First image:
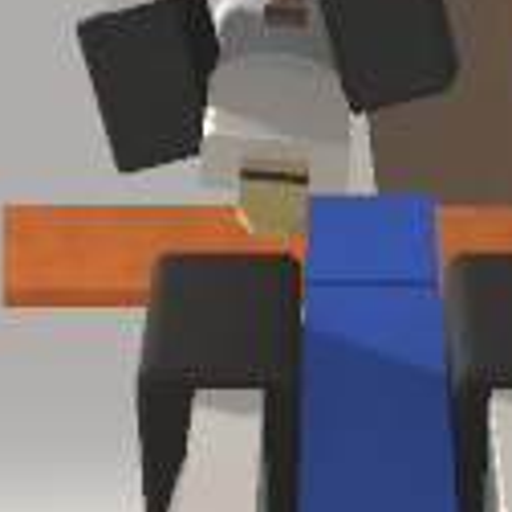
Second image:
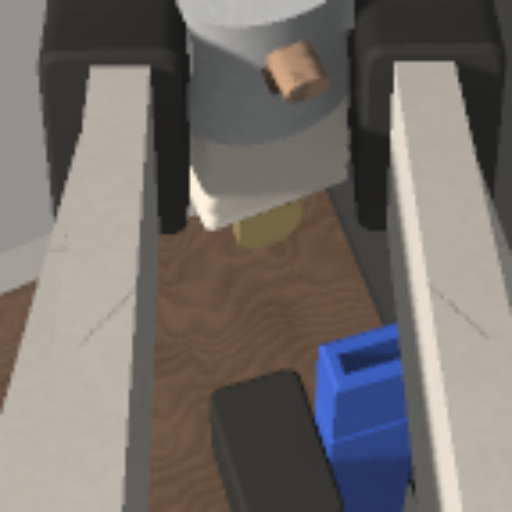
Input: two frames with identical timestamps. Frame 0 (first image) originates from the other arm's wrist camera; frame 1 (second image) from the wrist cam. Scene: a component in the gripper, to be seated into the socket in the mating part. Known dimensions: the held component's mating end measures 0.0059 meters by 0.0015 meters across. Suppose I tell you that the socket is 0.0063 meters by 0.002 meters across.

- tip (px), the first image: (270, 233)
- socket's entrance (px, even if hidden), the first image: (370, 221)
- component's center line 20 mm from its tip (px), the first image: (277, 118)
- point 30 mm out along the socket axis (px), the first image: (366, 43)
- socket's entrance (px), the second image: (375, 353)
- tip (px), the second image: (267, 241)
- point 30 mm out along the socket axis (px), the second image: (395, 194)
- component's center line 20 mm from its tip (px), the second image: (267, 123)
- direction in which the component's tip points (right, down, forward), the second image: [0.01, 0.53, 0.85]
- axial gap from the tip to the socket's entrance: 11.7 mm
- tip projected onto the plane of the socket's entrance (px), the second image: (267, 299)
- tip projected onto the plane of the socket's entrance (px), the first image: (266, 312)

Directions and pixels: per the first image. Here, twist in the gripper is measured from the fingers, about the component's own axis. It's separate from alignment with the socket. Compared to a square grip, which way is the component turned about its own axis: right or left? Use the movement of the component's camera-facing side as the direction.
right

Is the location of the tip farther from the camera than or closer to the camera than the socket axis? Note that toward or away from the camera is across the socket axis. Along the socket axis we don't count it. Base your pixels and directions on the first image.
farther

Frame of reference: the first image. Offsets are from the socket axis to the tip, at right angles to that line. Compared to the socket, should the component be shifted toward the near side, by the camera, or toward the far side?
Toward the near side, 8.4 mm.

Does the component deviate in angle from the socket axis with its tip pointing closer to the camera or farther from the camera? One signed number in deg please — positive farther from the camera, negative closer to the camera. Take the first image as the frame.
0.0

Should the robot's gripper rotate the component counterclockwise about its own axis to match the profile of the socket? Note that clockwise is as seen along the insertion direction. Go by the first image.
no
